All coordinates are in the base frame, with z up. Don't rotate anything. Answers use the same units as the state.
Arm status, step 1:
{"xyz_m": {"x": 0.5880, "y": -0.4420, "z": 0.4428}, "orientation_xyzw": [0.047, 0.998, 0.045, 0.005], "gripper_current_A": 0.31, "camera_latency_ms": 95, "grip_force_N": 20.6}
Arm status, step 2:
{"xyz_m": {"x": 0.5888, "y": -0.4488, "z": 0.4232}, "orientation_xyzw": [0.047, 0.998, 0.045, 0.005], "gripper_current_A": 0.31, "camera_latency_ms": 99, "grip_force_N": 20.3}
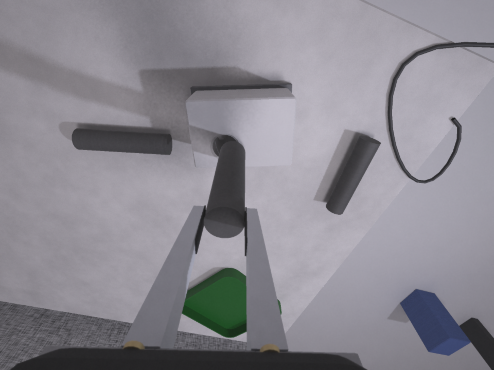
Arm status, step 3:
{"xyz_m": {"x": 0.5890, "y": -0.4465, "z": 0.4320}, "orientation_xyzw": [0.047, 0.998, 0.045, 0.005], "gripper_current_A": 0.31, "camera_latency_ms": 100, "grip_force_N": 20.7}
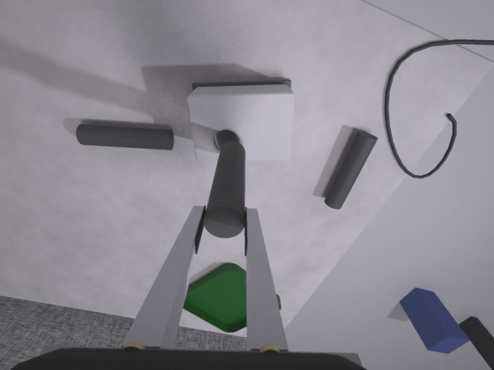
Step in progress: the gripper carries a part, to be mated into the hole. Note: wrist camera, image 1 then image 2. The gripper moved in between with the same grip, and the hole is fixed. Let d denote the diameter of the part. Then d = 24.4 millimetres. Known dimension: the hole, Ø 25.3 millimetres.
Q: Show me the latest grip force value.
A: 20.7 N

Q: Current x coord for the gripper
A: 0.5890 m

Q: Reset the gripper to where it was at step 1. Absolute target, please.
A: {"x": 0.5880, "y": -0.4420, "z": 0.4428}
